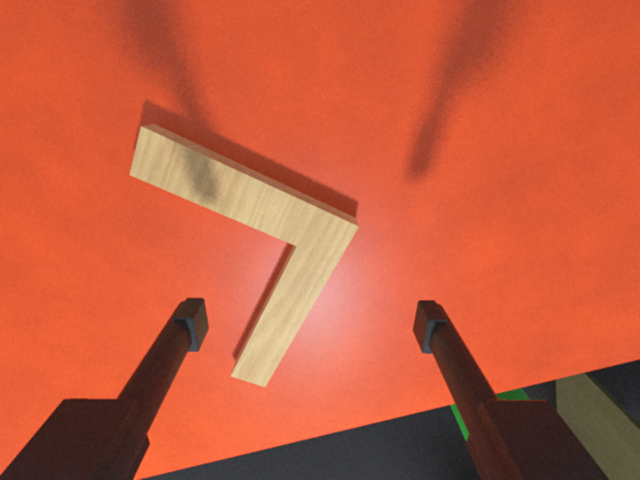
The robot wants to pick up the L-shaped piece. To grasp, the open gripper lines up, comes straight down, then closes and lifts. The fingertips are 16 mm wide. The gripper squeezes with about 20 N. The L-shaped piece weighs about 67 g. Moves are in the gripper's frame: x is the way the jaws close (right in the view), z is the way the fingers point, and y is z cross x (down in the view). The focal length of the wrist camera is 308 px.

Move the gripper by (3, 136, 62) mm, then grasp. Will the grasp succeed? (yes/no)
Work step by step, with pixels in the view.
Open fingertips: (255, 396) and (372, 396)
Their height above the table: 9 mm
Way in: clear.
Between the pads: nothing. They close 10 mm to the side of it.
Answer: no

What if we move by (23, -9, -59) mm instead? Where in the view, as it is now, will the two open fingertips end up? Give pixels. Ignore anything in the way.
(219, 416) and (552, 417)

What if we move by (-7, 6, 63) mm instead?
(227, 261) and (375, 263)
